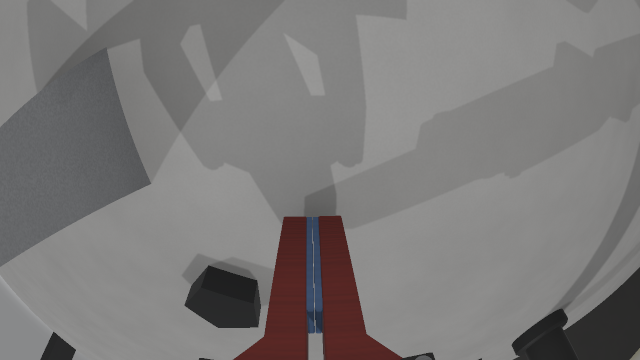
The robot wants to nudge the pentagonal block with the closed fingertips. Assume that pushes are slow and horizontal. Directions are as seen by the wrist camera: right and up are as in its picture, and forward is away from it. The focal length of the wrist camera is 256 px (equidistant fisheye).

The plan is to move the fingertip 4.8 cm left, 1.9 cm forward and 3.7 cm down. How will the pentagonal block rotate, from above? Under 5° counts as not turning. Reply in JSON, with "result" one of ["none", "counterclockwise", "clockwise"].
{"result": "counterclockwise"}

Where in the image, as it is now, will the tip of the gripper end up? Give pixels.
(216, 293)

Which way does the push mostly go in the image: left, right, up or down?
left
